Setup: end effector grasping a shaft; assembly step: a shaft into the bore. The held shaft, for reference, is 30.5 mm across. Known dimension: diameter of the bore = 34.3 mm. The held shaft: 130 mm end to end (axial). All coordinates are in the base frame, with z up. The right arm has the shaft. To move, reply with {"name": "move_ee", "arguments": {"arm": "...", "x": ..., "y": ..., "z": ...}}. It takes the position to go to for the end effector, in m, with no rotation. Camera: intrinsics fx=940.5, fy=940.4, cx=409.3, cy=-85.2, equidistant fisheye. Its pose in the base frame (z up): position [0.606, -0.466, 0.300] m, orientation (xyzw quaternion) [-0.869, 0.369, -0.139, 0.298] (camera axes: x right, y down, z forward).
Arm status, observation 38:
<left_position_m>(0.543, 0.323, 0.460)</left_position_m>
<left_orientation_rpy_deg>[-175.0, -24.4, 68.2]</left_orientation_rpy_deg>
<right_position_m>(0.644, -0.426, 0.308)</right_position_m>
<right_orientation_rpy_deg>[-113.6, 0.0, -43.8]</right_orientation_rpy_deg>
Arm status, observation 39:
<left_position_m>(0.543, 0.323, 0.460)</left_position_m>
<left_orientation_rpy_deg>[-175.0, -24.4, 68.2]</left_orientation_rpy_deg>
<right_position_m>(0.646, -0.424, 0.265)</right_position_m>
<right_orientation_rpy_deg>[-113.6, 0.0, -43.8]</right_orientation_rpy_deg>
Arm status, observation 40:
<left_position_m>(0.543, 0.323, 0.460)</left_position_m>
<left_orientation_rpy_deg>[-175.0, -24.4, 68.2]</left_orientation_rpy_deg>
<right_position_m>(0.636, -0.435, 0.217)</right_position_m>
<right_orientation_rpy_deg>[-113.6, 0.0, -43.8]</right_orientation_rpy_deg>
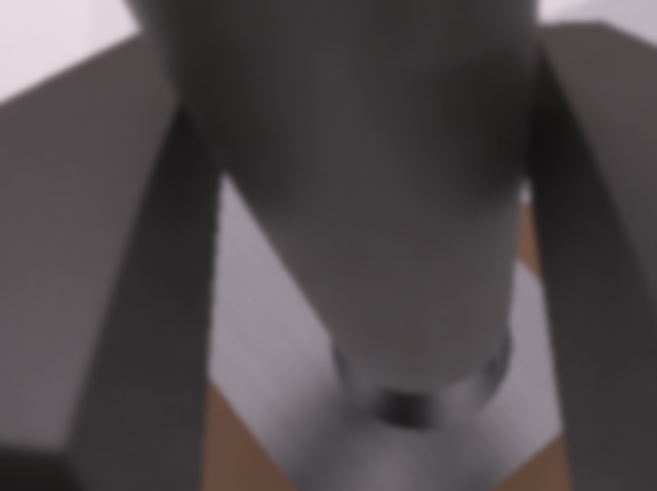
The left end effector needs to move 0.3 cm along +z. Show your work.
Now at (0.543, 0.323, 0.460)
Move by (0.000, 0.000, 0.003)
x: 0.543 + 0.000 = 0.543
y: 0.323 + 0.000 = 0.323
z: 0.460 + 0.003 = 0.463
Answer: {"name": "move_ee", "arguments": {"arm": "left", "x": 0.543, "y": 0.323, "z": 0.463}}
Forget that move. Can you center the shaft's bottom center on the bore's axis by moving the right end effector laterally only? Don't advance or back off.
{"name": "move_ee", "arguments": {"arm": "right", "x": 0.636, "y": -0.437, "z": 0.217}}
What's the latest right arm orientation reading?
[-113.6, 0.0, -43.8]
